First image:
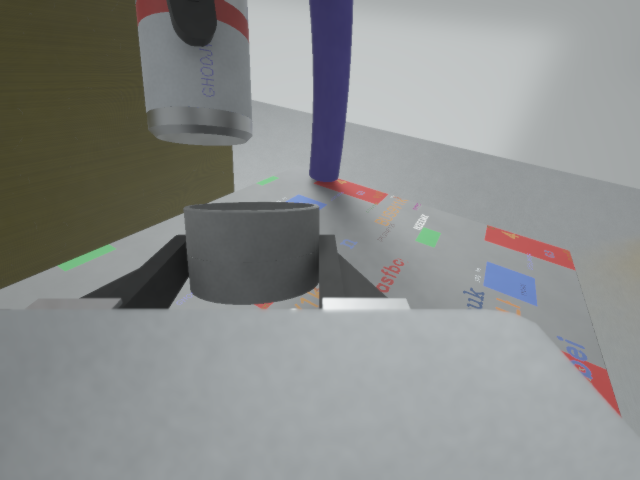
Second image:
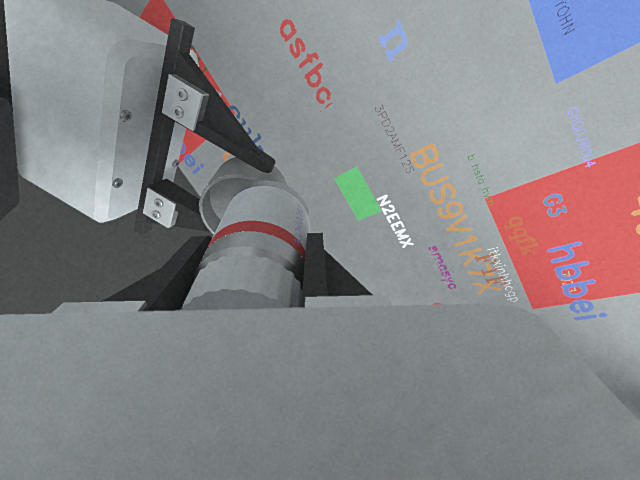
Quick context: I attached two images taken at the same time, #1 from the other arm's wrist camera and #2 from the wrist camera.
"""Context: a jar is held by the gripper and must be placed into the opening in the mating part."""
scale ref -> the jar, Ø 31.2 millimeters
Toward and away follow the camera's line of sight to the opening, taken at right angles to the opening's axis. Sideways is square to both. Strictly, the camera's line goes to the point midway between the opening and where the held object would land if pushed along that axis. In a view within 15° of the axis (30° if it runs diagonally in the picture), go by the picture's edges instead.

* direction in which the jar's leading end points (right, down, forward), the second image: [-0.01, -0.58, 0.81]
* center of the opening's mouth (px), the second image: (242, 214)
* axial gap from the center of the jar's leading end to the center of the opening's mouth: 20.4 mm
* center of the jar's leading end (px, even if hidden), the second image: (270, 215)
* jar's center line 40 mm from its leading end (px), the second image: (252, 287)
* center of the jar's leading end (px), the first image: (203, 140)
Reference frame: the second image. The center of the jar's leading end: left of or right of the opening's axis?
right
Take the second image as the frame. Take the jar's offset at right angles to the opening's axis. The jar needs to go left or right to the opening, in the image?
Left
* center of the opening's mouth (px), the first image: (254, 205)
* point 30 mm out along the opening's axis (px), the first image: (250, 100)
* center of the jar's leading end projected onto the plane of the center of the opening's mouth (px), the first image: (208, 203)
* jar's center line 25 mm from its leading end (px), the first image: (198, 56)
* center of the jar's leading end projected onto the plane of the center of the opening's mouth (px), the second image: (275, 192)
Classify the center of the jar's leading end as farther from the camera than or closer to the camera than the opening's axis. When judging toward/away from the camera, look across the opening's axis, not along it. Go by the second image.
closer
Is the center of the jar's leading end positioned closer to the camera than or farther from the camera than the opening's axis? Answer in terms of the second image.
closer
